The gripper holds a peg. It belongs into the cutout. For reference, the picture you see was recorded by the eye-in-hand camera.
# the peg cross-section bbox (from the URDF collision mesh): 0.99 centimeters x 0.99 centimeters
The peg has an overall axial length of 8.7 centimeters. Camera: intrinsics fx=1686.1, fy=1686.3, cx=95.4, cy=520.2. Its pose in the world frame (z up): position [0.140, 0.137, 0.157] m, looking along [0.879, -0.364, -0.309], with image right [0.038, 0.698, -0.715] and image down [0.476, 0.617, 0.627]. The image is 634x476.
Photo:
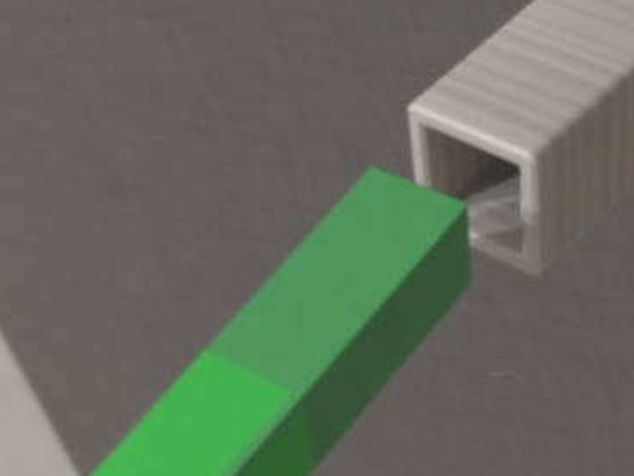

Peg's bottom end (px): [426, 220]
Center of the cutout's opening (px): [471, 192]
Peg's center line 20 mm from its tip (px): [294, 371]
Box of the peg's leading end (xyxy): [383, 169, 468, 269]
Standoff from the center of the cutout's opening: 5 mm
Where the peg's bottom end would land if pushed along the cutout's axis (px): [465, 186]
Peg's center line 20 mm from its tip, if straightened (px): [273, 354]
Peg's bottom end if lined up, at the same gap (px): [433, 226]
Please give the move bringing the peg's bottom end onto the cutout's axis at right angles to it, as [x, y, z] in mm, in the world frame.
[0.2, 0.8, 0.0]
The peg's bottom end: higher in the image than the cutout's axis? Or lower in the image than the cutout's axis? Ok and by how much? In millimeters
Higher, 1 mm
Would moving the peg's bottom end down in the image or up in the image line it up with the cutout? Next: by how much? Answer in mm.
Down, 1 mm
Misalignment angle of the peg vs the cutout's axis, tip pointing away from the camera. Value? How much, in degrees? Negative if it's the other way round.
+2
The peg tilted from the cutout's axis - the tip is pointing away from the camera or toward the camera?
Away
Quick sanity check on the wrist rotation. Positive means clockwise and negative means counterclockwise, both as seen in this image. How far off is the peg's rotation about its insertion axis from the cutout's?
3°
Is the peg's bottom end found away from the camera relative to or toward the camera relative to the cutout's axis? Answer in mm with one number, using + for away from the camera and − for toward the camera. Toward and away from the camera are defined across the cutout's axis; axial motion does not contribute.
0
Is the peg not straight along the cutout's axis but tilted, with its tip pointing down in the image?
No
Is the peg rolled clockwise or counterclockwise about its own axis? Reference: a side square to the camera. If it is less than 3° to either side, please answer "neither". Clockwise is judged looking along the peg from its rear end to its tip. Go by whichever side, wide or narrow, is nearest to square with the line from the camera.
Counterclockwise
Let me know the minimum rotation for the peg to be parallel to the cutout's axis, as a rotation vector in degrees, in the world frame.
[7, -1, 0]
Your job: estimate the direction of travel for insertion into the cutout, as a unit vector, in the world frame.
[0.00, 0.00, -1.00]
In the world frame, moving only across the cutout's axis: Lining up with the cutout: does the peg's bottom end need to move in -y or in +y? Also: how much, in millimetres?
+y, 1 mm
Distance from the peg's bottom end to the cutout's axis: 1 mm
